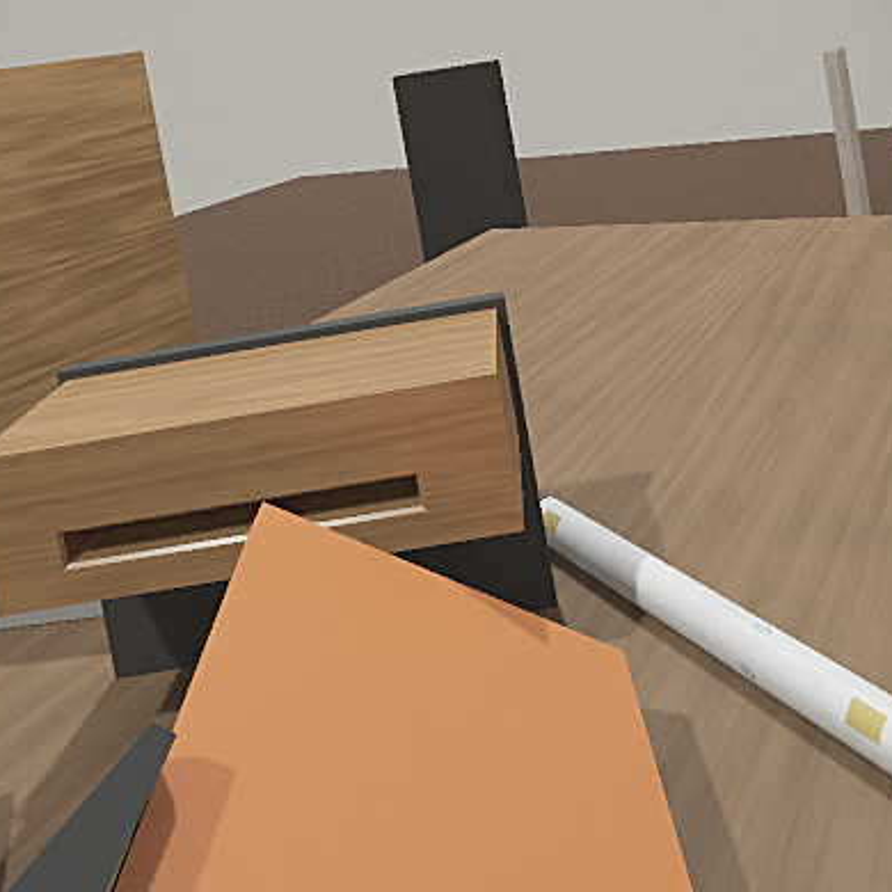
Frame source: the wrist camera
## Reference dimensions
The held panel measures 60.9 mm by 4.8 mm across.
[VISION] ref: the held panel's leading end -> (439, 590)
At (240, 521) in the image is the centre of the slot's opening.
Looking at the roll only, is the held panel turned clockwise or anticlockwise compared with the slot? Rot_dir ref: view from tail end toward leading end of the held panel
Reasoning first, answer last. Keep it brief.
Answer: Across its leading end, its midline runs from (256, 515) to (616, 664)
Matched to the slot, that would run from (243, 629) to (631, 552)
So it's rolled about 34° clockwise
=> Clockwise

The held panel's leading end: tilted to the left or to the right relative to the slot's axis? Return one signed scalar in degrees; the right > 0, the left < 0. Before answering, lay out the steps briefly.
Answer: Leading end at (439, 590)
30 mm back along its center line: (437, 742)
If it were straight, that would be at (424, 741)
The difference has a component of 13.4 px to the right
At about 8.23 px/mm, that's 13.4 / 8.23 = 1.6 mm
Its tail end leans asin(1.6 / 30) = 3° that way, so its leading end points to the left
=> -3

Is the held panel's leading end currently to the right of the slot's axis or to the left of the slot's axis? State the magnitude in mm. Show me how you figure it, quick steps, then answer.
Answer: Leading end at (439, 590), slot at (240, 521)
Gap along the axis ≈ 13.7 mm
Pushed straight in, it lands at (443, 541)
Its miss has a component of 200.0 px to the right
Scale that way ≈ 5.9 px/mm
Offset = 200.0 / 5.9 = 33.9 mm
=> 33.9 mm right
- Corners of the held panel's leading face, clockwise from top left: (263, 501), (623, 650), (610, 677), (250, 529)
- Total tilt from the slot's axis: 3°
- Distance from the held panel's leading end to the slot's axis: 34.6 mm
